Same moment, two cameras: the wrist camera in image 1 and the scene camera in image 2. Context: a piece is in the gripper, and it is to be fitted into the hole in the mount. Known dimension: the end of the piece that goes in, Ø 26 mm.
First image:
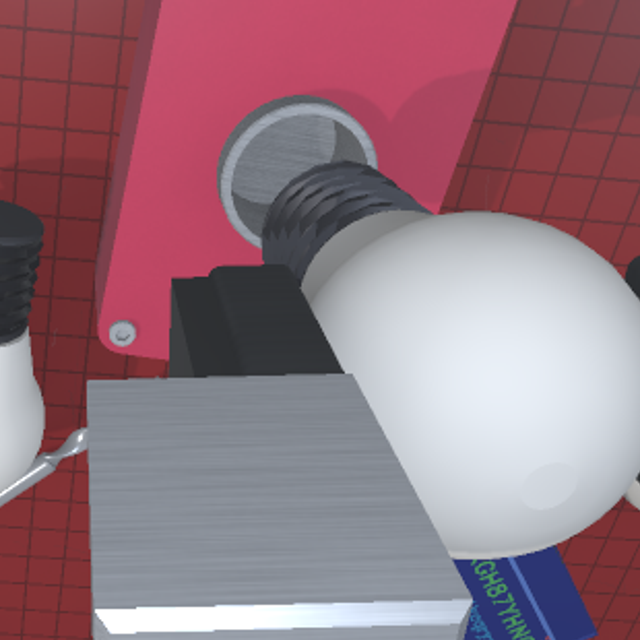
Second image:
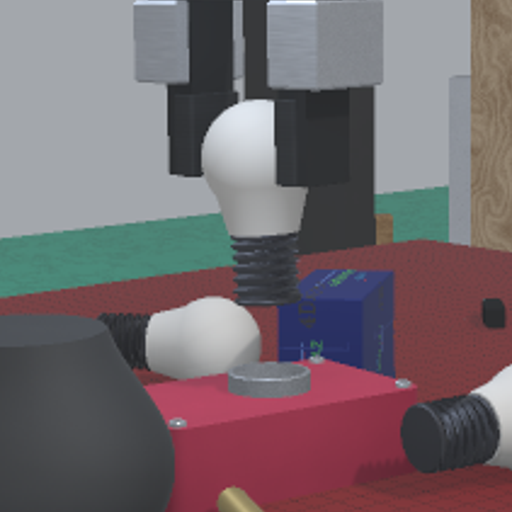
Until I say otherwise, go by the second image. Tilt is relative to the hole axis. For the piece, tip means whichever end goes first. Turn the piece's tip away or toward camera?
away
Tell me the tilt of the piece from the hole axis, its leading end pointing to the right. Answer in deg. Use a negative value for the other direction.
+3
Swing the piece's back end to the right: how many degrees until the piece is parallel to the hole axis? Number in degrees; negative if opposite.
+3
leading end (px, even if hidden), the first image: (331, 230)
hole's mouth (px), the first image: (299, 182)
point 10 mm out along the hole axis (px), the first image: (310, 199)
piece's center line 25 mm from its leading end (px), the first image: (382, 290)
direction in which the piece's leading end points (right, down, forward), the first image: [-0.07, -0.49, 0.87]
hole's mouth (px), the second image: (269, 370)
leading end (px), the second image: (268, 302)
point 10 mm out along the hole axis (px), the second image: (268, 344)
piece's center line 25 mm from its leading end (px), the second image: (264, 234)
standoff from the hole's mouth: 25.8 mm
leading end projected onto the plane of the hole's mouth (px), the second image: (269, 370)
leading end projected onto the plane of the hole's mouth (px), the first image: (299, 183)
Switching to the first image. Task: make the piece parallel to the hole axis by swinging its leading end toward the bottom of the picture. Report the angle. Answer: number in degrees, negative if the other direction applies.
0
